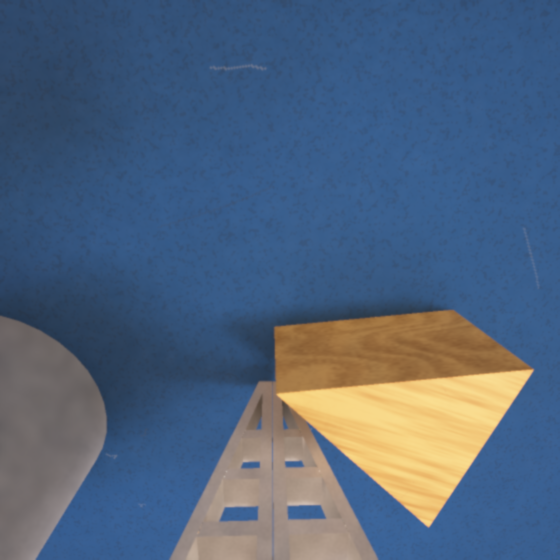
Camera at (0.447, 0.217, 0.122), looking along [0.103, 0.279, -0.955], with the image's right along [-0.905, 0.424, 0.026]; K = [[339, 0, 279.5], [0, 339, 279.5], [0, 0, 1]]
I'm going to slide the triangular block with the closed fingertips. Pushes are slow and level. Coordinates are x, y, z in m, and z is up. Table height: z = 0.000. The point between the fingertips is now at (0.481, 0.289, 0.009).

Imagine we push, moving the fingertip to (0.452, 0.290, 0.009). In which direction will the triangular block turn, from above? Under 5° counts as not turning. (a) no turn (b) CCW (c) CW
c
